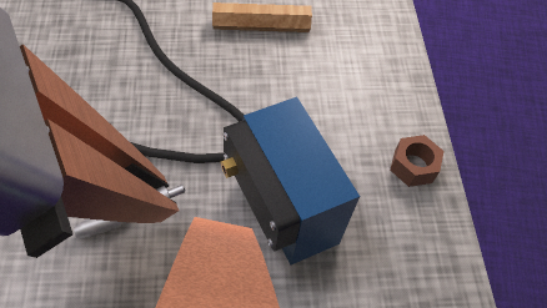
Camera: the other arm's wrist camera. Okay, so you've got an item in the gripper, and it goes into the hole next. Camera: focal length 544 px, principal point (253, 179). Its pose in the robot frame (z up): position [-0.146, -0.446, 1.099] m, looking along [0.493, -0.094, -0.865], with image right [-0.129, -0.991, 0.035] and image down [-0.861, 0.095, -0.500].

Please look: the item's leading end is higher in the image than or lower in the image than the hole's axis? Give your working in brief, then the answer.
Tip at (184, 188), hole at (224, 169)
Gap along the axis ≈ 28.1 mm
Pushed straight in, it lands at (225, 172)
Its miss has a component of 3.2 px toward the bottom of the picture
Scale that way ≈ 1.57 px/mm
Offset = 3.2 / 1.57 = 2.0 mm
Final answer: lower
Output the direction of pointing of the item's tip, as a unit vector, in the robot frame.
[0.32, -0.95, 0.00]
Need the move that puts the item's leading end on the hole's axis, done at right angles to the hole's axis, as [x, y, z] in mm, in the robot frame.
[2.2, 0.7, 0.0]
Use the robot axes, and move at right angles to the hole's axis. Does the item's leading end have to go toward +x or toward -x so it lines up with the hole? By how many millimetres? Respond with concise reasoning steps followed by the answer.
Move toward the bottom of the picture ≈ -2.0 mm, along [-0.83, -0.26, -0.48]
Move away from the viewer ≈ 1.1 mm, along [0.46, 0.15, -0.87]
x: -2.0 × -0.83 + 1.1 × 0.46 = 2.2 mm
Final answer: +x, 2.2 mm
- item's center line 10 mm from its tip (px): (169, 194)
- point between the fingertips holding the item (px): (163, 199)
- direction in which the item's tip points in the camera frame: [0.90, -0.37, 0.25]
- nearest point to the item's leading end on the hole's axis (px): (182, 185)
